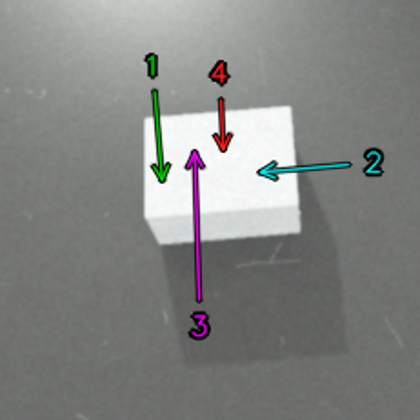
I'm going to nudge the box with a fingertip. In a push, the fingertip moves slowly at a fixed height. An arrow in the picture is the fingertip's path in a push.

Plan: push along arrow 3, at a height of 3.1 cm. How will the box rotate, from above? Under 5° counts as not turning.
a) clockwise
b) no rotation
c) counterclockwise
a
